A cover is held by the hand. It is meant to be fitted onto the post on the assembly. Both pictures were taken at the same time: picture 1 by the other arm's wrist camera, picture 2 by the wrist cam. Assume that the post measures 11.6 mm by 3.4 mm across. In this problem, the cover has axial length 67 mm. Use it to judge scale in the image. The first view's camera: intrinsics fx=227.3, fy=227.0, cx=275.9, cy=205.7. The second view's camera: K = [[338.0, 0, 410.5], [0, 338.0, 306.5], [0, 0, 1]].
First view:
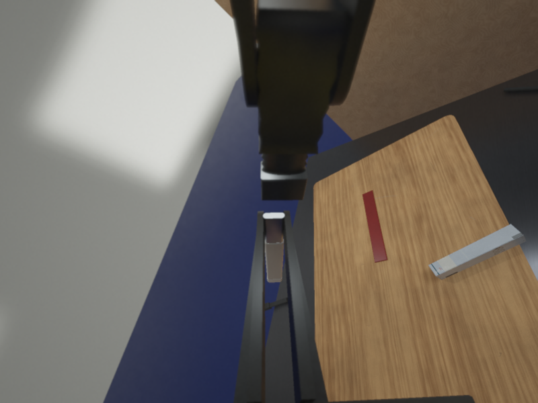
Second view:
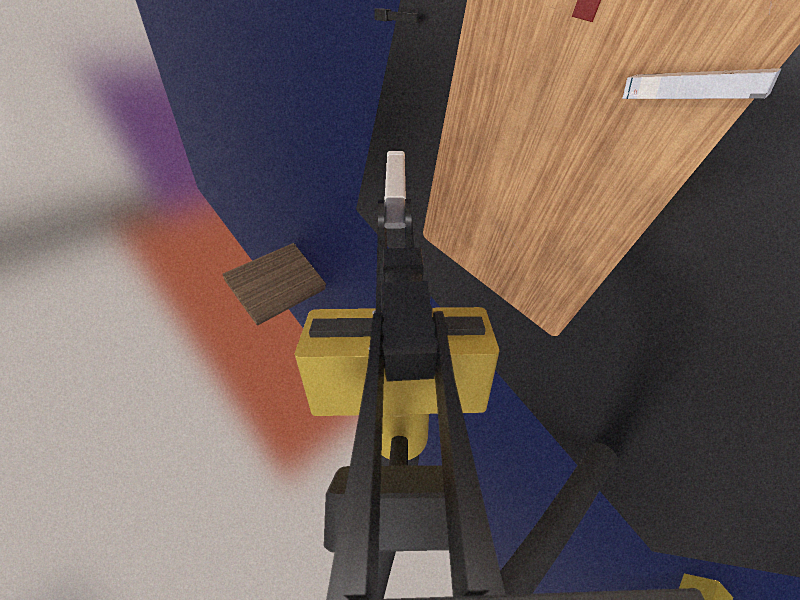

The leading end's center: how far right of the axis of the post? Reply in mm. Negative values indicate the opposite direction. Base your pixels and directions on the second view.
4
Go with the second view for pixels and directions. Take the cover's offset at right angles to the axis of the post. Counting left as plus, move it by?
4 mm
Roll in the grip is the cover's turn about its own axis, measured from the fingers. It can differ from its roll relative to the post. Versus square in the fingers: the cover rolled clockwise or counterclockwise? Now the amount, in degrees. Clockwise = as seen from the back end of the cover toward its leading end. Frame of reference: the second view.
0 degrees
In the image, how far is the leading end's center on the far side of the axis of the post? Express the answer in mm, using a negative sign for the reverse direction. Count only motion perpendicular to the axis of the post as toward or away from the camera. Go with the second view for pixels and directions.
3
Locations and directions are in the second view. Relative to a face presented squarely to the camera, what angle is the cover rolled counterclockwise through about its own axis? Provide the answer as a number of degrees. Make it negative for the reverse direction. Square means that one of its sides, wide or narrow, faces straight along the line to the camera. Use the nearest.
-3
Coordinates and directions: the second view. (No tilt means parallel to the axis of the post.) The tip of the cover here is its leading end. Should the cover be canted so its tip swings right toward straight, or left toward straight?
Right
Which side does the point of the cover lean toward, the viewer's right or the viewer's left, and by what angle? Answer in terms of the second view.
The viewer's left, 2°
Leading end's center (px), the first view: (281, 191)
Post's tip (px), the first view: (273, 215)
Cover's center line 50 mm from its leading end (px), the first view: (292, 77)
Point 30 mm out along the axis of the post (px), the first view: (273, 176)
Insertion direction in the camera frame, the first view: [0.00, 0.61, 0.79]
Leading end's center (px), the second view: (402, 256)
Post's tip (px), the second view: (394, 225)
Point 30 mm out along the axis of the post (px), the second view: (394, 259)
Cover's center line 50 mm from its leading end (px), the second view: (408, 332)
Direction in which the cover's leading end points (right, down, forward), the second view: [-0.06, -0.71, 0.70]
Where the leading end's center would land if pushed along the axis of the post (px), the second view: (401, 230)
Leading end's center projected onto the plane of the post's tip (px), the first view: (280, 220)
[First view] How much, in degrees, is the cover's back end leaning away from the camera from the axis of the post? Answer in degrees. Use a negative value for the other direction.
0
